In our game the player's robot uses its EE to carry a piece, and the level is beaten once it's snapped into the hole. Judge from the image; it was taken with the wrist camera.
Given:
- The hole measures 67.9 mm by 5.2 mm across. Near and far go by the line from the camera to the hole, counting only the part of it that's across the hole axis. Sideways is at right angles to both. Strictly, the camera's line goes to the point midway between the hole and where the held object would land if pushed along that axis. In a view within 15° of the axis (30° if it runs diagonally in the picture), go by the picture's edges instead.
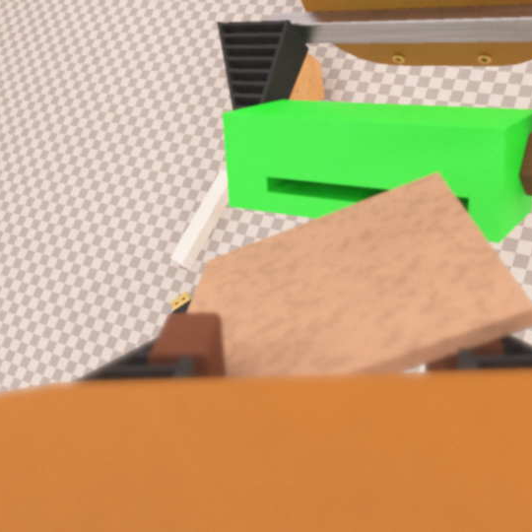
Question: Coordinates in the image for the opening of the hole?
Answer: (359, 194)
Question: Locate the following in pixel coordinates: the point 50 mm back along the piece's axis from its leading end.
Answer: (324, 297)
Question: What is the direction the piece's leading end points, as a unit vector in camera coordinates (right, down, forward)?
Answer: [0.01, -0.35, 0.94]
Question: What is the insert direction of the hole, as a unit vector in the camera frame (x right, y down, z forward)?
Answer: [0.51, -0.30, 0.80]
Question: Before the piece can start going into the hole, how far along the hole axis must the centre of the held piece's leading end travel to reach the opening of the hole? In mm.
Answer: 30 mm
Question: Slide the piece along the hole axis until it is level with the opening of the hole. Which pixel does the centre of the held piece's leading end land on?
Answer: (370, 196)
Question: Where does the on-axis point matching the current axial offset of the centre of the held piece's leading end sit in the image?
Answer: (309, 220)
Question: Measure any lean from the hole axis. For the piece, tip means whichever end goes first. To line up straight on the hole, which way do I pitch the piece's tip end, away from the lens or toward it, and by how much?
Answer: Toward the lens, 26°
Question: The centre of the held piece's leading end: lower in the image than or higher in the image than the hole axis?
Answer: lower
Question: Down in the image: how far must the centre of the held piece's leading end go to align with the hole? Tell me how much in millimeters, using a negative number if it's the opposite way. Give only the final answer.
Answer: -2
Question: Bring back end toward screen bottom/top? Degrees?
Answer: Toward screen top, 16°
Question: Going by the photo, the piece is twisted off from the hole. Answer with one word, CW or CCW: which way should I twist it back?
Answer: CW
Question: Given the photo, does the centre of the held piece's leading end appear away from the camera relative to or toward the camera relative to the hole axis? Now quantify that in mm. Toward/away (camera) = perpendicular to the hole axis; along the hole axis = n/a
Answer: toward, 3 mm
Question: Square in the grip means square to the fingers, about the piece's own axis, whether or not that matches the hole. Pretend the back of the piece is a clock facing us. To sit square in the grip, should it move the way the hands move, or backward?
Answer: It should move the way the hands move, 20°.
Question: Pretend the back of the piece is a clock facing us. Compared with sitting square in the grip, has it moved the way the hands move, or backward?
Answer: It has moved backward, 20°.
